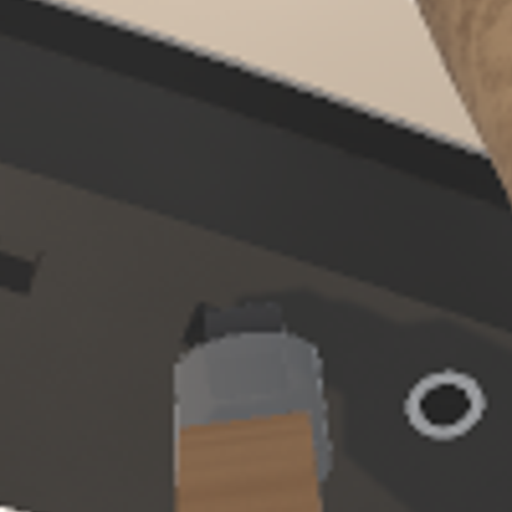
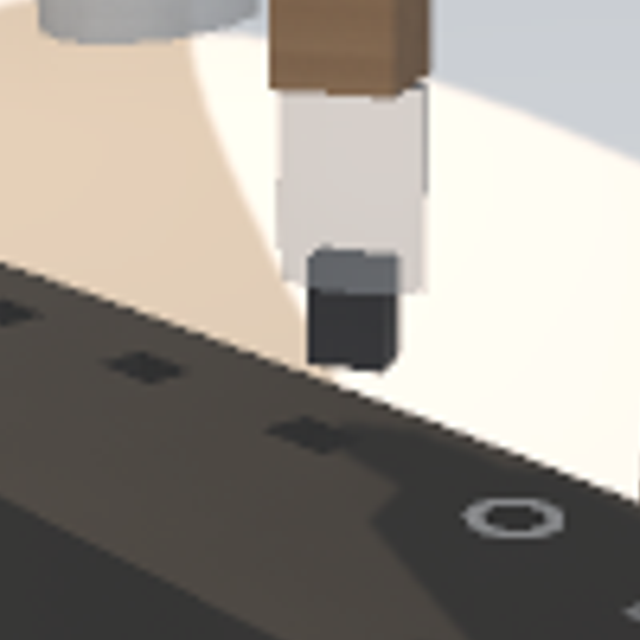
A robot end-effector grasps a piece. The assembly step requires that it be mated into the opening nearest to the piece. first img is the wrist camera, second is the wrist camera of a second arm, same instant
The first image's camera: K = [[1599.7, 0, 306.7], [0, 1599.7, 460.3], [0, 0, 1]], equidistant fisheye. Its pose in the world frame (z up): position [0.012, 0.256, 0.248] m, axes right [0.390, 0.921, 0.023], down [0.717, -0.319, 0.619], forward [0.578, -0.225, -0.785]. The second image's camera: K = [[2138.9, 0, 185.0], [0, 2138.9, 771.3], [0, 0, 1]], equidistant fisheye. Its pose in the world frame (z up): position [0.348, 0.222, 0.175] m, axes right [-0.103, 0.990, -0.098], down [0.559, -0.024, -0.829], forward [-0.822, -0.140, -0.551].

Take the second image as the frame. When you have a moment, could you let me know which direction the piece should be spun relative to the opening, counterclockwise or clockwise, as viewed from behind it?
Clockwise

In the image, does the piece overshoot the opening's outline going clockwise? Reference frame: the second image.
No.

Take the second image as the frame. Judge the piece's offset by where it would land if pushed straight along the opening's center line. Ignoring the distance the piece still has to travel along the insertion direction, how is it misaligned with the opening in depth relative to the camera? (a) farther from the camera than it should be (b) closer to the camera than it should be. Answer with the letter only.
a

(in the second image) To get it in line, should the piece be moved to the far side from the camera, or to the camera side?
To the camera side, 4 mm.

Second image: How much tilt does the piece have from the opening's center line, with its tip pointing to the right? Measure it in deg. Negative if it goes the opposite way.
0

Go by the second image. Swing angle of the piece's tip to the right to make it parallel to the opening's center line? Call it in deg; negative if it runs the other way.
0

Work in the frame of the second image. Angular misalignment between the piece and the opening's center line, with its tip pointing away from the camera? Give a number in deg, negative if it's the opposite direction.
0
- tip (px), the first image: (245, 324)
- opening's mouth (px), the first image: (227, 334)
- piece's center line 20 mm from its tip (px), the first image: (249, 406)
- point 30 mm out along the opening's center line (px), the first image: (230, 458)
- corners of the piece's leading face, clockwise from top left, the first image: (207, 311), (277, 301), (282, 338), (213, 347)
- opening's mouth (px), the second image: (314, 435)
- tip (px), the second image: (352, 362)
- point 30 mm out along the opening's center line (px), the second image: (311, 188)
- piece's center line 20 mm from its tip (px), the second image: (352, 198)
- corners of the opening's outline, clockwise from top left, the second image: (261, 429), (305, 415), (367, 440), (323, 455)
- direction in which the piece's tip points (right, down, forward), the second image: [0.03, 0.86, 0.51]
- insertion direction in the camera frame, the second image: [0.03, 0.86, 0.51]
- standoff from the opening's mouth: 8 mm
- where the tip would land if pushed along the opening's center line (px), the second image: (352, 422)
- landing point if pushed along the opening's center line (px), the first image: (243, 296)
